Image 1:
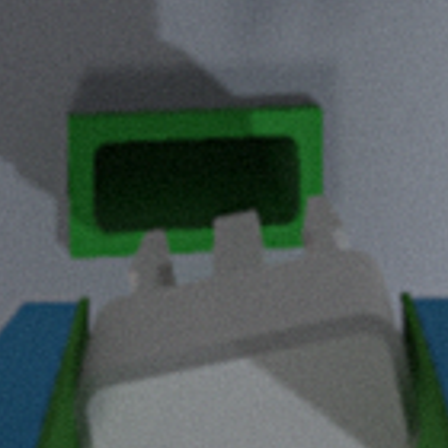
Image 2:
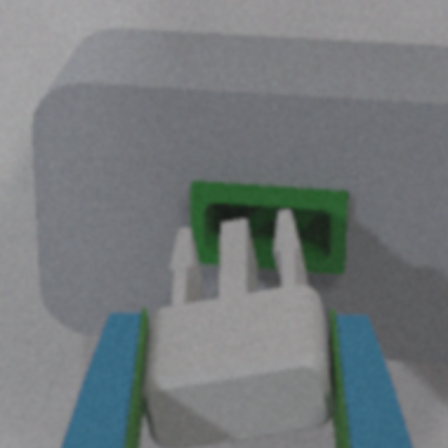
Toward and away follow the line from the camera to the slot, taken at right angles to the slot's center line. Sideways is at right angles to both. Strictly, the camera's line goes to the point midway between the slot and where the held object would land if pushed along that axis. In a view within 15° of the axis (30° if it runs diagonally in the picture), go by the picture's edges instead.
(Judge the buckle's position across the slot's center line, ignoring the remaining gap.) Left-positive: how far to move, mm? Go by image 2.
-3.7 mm
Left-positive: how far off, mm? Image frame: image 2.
3.7 mm
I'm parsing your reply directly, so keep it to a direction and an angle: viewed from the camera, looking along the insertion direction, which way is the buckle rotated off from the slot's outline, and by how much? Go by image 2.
counterclockwise 12°
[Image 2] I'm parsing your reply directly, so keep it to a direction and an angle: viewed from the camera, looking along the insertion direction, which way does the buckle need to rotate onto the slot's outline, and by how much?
clockwise 12°
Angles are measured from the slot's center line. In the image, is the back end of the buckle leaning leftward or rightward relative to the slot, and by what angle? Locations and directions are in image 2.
Rightward, 7°
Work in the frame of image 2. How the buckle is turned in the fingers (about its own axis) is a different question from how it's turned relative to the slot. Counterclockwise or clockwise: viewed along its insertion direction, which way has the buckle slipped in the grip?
It has slipped counterclockwise in the grip.
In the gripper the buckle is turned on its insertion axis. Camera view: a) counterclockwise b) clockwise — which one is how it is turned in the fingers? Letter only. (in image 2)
a
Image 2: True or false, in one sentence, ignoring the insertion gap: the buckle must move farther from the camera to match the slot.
True, it must move farther from the camera.
